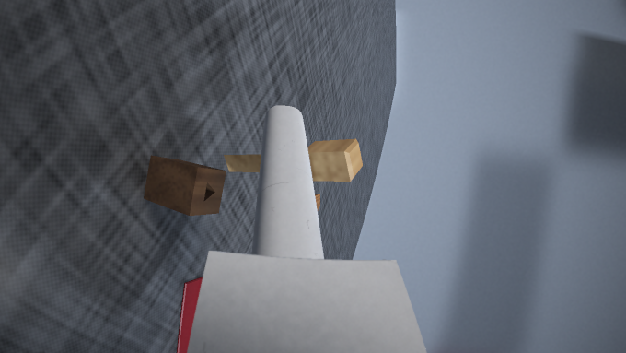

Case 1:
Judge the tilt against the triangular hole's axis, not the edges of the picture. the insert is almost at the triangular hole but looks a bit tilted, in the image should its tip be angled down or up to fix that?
its tip should be angled up.
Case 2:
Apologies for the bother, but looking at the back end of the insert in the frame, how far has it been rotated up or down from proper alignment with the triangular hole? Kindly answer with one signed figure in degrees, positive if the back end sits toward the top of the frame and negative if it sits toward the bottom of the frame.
+7°
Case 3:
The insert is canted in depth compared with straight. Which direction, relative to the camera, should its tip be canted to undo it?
Toward the camera
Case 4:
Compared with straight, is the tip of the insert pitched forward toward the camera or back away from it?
The tip is pitched back away from the camera.
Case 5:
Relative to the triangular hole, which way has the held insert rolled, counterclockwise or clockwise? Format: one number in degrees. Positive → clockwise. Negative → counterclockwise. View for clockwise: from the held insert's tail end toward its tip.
-30
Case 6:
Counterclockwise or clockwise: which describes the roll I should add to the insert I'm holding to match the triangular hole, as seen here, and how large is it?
Clockwise, 30°.
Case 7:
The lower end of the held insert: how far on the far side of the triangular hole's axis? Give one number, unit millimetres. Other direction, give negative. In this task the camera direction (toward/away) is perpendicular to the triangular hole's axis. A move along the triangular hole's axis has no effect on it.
2
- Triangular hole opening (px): [208, 192]
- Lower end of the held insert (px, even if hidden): [229, 161]
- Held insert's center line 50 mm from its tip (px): [341, 160]
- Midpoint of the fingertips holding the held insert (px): [279, 151]
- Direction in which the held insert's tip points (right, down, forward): [-0.80, 0.08, 0.59]
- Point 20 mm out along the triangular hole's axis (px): [251, 203]
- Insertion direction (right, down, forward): [-0.90, -0.11, 0.41]
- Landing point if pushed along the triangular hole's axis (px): [218, 159]
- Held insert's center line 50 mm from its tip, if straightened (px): [350, 183]
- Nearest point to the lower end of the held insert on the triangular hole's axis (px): [219, 194]
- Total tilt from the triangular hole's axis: 16°
